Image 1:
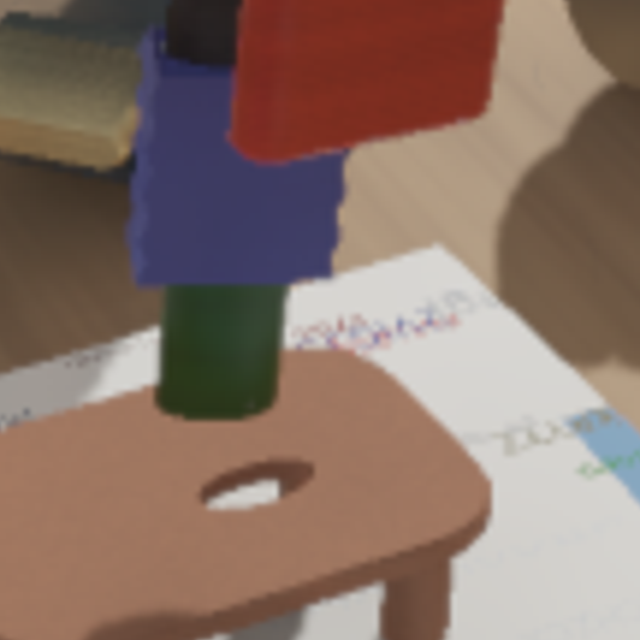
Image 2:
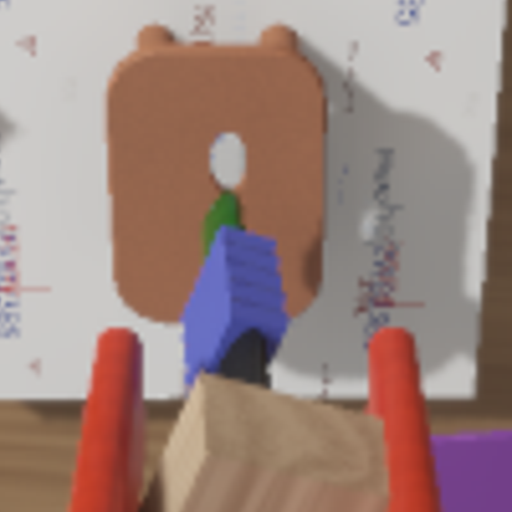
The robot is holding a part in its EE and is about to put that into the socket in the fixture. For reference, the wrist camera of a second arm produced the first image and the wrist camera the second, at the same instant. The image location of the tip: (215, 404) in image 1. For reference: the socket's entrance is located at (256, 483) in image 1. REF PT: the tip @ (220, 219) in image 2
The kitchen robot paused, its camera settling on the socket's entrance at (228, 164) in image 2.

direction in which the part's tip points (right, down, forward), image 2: [-0.08, -0.44, 0.89]
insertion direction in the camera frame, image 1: [0.04, 0.73, 0.68]
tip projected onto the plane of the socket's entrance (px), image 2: (222, 185)
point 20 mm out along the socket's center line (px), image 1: (265, 240)
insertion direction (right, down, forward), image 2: [0.00, -0.47, 0.88]
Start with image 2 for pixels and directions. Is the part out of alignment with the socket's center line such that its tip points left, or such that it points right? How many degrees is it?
left, 4°
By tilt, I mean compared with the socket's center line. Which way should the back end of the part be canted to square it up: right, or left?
It should be canted left.
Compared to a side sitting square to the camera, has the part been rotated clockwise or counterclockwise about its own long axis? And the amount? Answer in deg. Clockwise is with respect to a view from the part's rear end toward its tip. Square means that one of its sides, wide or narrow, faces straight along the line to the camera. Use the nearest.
clockwise, 26°
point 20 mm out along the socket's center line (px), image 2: (225, 261)
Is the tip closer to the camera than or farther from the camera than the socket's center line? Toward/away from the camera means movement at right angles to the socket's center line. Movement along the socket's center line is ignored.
farther
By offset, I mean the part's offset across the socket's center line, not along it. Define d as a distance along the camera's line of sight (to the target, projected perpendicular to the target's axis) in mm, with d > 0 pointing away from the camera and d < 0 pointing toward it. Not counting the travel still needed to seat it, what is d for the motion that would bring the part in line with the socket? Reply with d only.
-3.1
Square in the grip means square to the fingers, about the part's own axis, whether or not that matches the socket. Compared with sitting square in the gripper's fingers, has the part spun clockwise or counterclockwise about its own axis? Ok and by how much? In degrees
clockwise, 21°
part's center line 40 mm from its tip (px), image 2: (246, 447)
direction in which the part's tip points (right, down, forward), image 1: [-0.02, 0.69, 0.72]
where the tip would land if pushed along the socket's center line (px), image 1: (213, 489)
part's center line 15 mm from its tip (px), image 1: (233, 224)
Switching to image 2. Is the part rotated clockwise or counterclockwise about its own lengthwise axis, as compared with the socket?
clockwise
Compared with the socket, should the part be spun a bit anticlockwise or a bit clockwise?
anticlockwise
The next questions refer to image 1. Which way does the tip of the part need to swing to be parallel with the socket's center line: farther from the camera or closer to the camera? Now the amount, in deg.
closer, 3°
